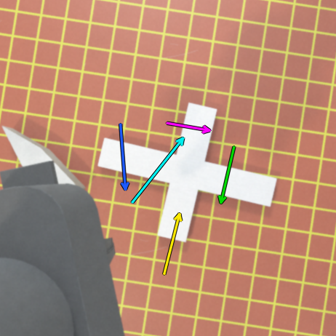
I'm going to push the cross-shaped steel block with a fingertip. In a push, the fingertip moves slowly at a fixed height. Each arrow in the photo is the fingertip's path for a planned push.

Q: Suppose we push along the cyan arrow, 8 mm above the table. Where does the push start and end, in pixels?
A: From (132, 202) to (182, 138)

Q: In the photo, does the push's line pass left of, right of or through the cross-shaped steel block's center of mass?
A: Left of it

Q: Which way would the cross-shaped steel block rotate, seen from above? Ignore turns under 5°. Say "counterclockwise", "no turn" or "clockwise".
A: clockwise
